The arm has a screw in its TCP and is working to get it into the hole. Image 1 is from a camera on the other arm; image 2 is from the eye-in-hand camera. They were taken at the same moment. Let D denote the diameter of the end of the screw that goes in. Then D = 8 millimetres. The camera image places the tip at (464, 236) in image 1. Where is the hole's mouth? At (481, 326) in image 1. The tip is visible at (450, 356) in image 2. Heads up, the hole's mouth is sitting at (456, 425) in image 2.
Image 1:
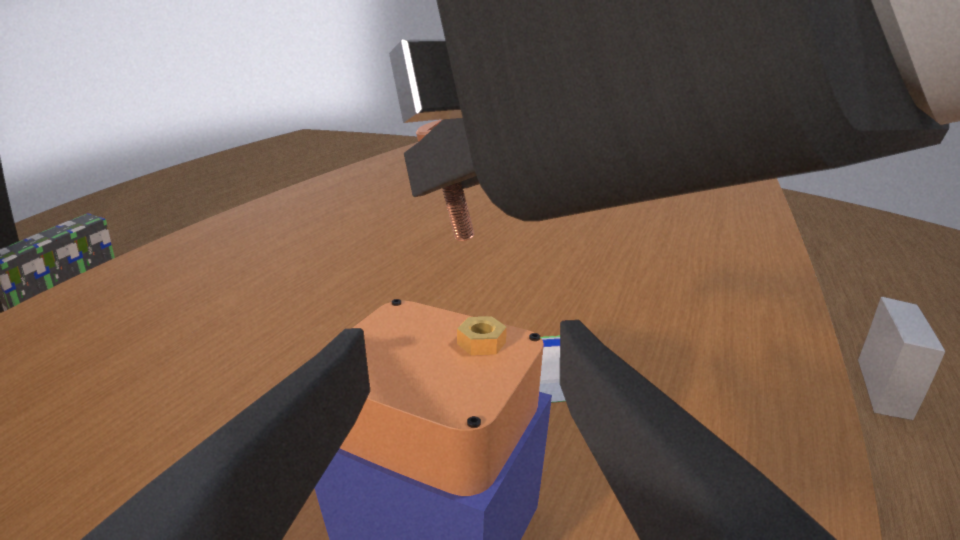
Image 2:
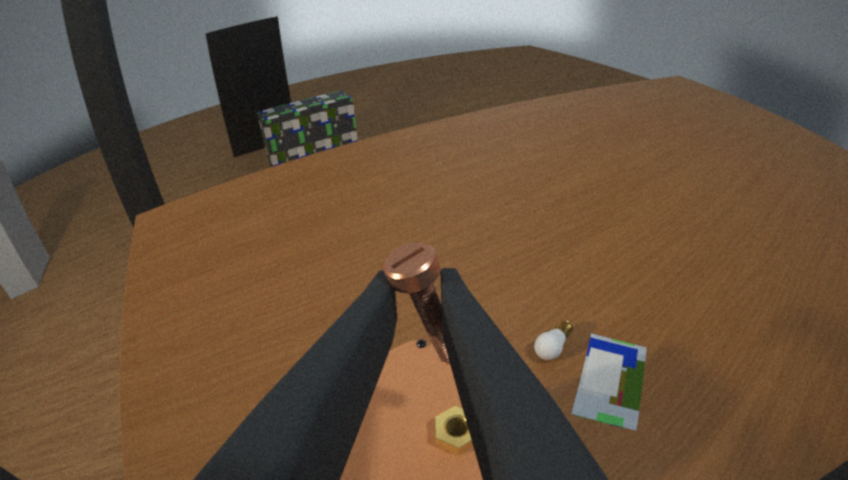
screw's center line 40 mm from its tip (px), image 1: (439, 139)
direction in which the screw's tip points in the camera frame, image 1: [0.21, 0.84, 0.50]
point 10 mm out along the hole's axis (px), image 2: (457, 414)
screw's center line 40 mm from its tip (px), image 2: (414, 272)
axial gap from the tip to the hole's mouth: 36.5 mm
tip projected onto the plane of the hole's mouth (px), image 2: (450, 405)
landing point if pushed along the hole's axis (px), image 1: (464, 318)

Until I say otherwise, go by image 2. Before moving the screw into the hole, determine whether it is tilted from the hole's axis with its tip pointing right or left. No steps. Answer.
right

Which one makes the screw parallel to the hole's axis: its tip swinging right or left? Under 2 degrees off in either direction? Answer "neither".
left

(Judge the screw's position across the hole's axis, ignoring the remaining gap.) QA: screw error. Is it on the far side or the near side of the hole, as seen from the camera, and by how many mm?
Far side, 9.6 mm

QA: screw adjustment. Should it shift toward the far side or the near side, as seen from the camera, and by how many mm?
Near side, 9.6 mm

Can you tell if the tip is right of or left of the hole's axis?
left

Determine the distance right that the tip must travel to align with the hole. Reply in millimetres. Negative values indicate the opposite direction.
+2.8

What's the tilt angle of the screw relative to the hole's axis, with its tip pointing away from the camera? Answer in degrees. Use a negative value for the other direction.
-1

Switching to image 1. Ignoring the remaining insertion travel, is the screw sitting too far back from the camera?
Yes.

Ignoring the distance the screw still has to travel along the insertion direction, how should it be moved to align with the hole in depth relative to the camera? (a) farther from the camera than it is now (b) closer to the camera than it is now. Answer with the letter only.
b
